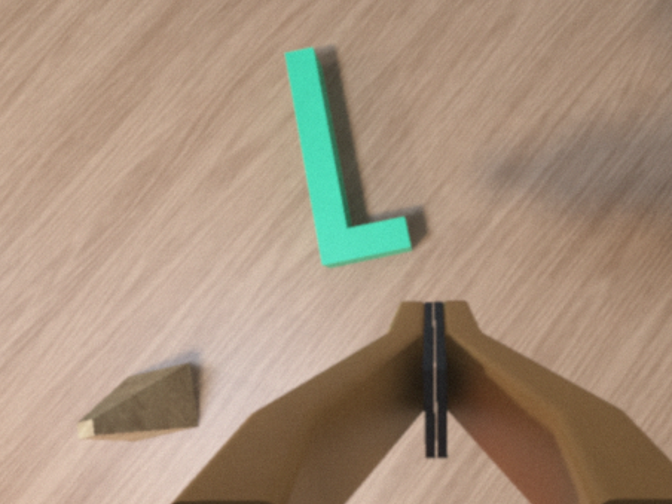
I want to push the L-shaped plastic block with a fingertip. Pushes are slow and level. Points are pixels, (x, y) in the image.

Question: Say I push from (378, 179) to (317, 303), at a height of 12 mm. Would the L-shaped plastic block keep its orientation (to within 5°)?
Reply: No.
